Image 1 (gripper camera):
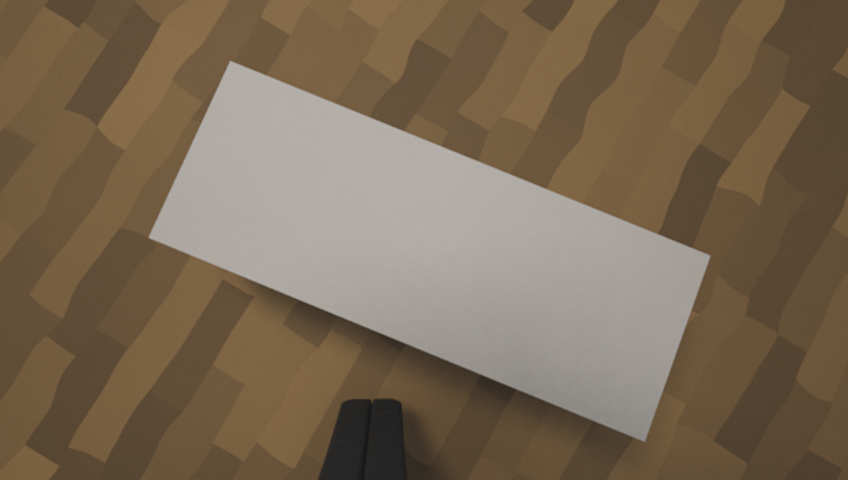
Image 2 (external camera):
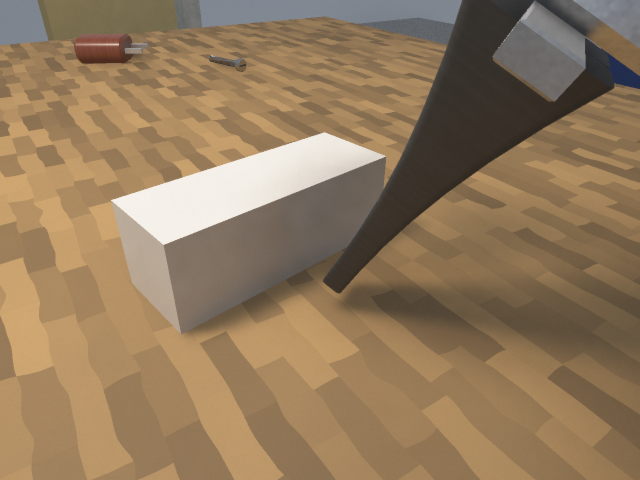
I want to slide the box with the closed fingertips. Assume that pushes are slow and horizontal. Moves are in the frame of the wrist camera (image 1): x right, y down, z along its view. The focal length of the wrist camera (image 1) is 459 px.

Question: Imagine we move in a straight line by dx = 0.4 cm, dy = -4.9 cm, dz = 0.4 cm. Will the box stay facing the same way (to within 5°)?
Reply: No.

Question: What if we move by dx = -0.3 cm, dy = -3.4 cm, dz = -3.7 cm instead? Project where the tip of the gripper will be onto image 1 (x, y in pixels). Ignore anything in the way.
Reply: (328, 278)
